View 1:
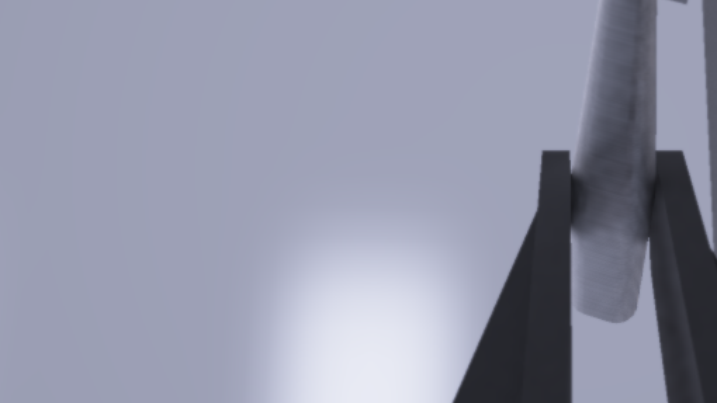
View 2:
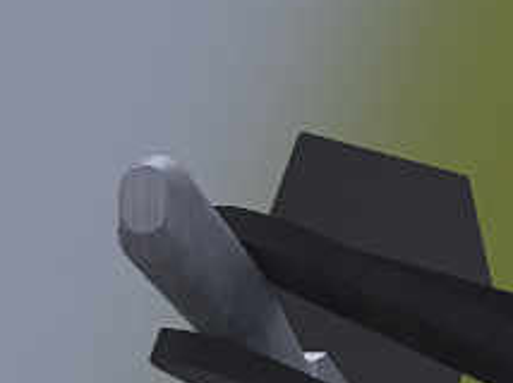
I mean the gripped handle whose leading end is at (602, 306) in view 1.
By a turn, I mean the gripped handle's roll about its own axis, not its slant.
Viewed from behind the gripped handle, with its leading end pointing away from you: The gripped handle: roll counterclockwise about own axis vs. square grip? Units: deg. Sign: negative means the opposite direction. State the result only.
-18

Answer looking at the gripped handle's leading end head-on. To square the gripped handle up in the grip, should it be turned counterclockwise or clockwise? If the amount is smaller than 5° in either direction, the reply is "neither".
clockwise

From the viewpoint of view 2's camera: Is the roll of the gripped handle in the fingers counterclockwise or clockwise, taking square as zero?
counterclockwise

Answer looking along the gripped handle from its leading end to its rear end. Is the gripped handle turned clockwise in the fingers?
no
